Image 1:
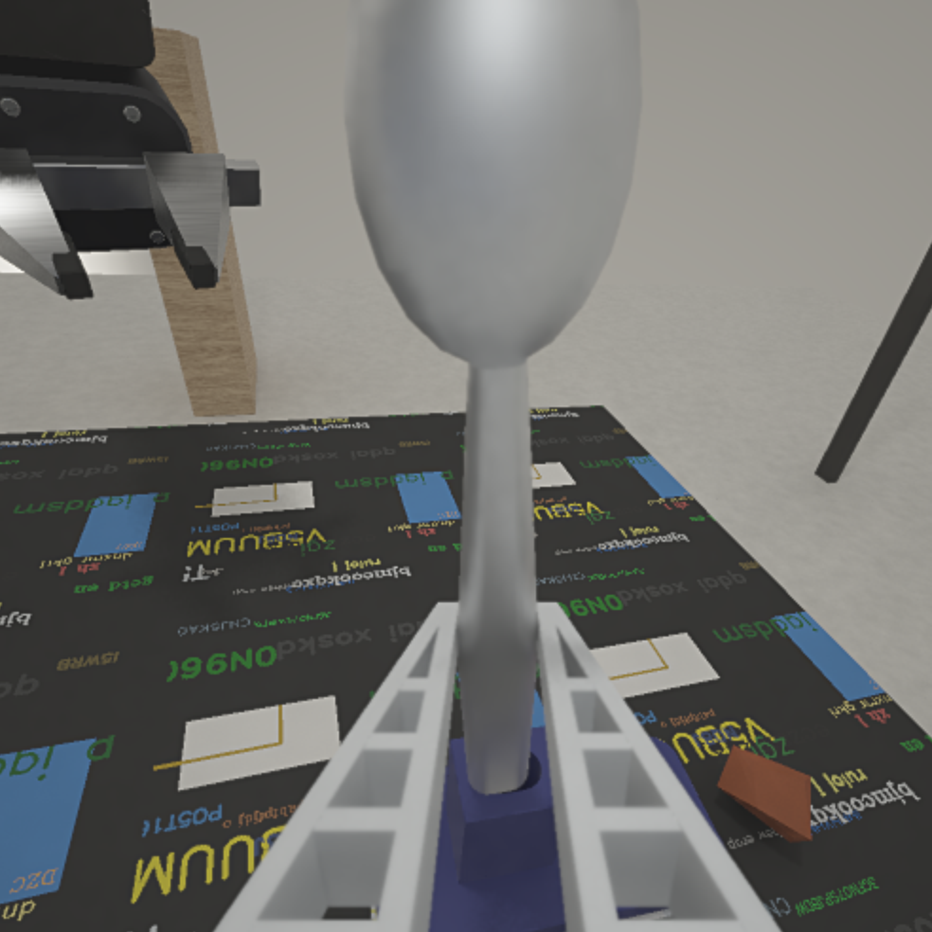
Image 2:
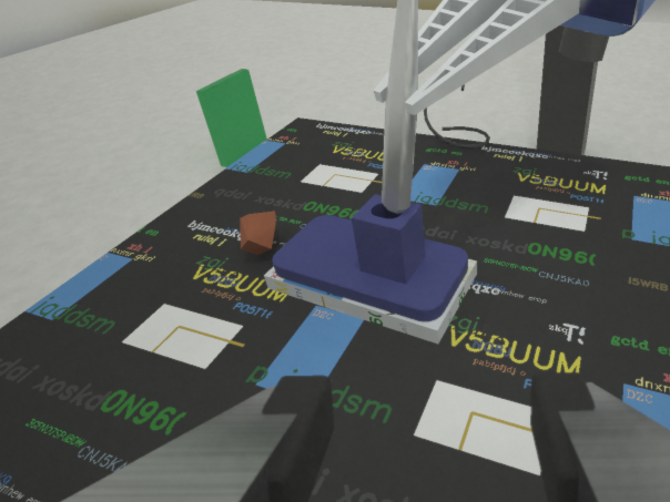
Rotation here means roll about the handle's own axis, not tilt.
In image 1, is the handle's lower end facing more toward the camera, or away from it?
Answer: away
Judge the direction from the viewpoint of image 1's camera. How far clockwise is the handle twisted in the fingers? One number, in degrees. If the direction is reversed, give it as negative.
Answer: -10
